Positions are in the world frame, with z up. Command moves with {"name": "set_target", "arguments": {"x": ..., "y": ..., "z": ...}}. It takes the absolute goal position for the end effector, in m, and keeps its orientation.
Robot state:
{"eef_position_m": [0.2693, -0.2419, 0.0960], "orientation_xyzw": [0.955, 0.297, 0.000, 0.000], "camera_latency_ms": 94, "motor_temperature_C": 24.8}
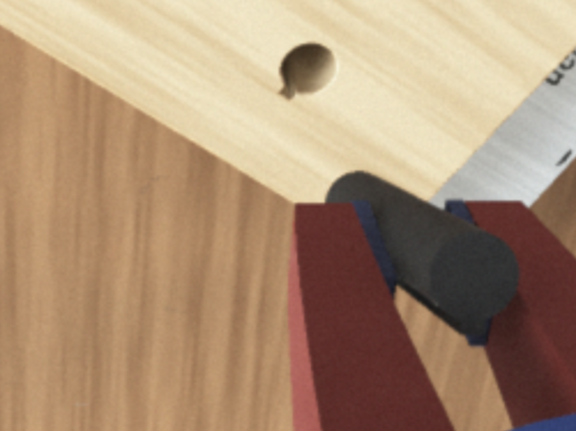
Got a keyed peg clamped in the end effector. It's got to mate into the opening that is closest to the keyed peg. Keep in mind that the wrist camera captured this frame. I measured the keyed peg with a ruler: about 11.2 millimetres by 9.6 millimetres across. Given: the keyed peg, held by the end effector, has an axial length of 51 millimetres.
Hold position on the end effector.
{"name": "set_target", "arguments": {"x": 0.2693, "y": -0.2419, "z": 0.0960}}
